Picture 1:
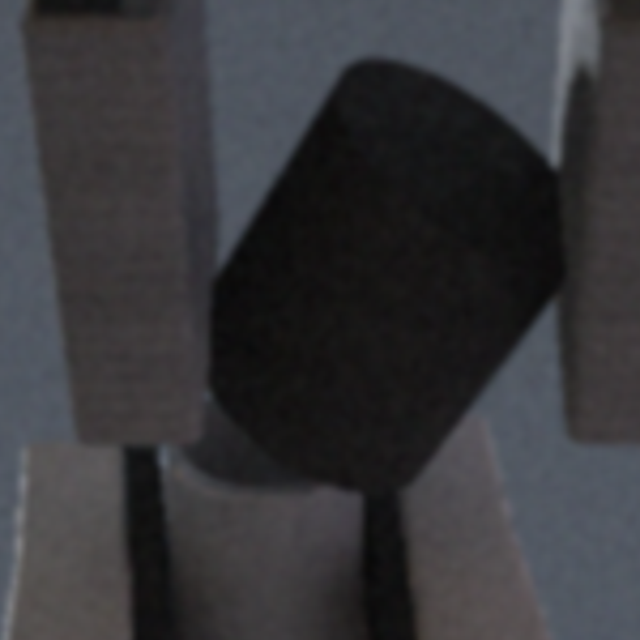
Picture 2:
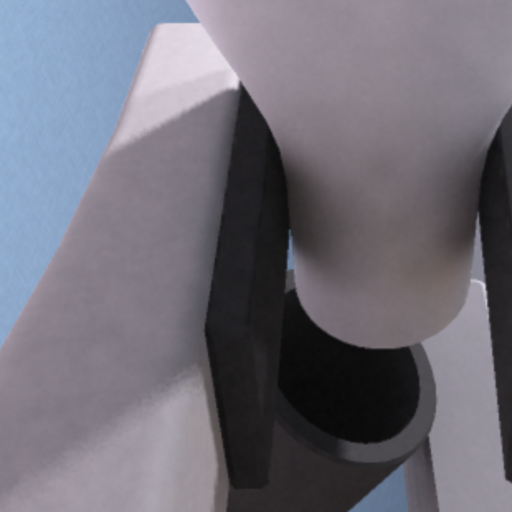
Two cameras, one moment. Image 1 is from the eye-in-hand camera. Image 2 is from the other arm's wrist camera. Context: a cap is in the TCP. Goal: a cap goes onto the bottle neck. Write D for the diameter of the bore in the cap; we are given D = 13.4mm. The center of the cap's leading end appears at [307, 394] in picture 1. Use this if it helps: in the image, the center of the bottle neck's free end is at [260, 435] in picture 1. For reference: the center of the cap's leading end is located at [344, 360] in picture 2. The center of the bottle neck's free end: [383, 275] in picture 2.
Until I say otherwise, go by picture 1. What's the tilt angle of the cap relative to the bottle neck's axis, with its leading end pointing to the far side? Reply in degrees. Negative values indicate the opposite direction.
2
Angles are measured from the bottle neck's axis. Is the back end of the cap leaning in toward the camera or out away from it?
toward
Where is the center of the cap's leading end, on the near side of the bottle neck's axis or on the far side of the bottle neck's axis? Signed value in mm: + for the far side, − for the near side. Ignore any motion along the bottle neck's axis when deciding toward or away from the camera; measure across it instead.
-3.6
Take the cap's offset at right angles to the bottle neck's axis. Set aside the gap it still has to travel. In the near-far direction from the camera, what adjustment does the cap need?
Move it farther from the camera.
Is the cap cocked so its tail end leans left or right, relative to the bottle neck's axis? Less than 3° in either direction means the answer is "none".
right
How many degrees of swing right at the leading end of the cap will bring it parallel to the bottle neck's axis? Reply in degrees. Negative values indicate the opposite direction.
31
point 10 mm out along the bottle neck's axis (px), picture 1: [253, 298]
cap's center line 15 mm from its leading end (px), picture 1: [439, 203]
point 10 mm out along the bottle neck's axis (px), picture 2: [382, 350]
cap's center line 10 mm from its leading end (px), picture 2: [281, 425]
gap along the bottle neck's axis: 5.5 mm
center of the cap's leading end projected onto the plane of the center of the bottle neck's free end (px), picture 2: [342, 317]
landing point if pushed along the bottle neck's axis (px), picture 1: [310, 468]
